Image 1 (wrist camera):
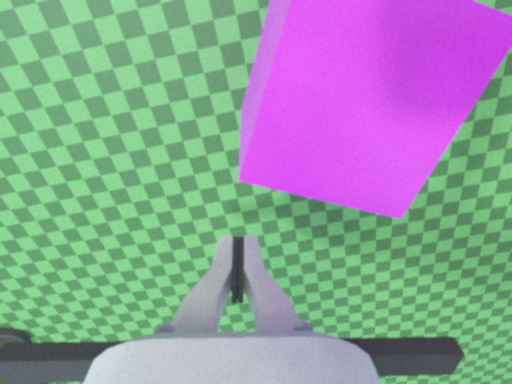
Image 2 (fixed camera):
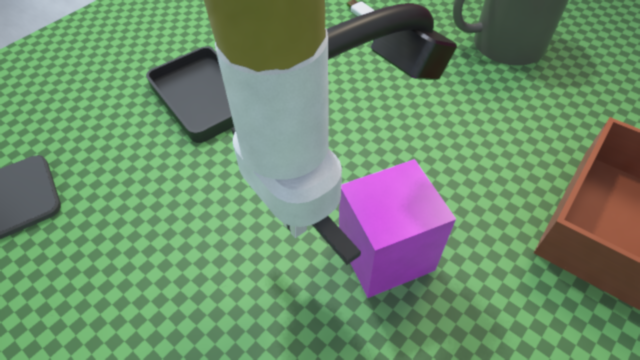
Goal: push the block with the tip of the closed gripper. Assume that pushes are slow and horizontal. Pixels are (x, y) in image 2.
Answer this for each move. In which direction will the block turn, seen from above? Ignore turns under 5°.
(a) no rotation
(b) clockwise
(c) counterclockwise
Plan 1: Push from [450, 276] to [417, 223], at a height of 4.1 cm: c
